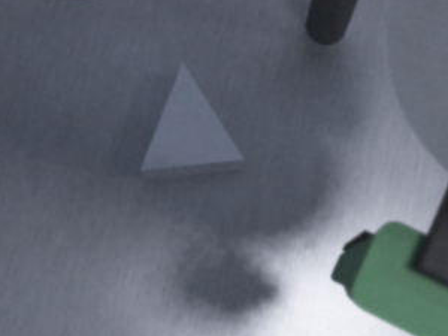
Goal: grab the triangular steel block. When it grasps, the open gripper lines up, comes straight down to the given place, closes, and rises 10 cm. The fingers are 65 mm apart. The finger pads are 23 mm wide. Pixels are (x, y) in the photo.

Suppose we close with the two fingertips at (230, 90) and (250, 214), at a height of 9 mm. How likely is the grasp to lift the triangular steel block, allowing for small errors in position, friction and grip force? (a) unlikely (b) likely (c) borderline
c
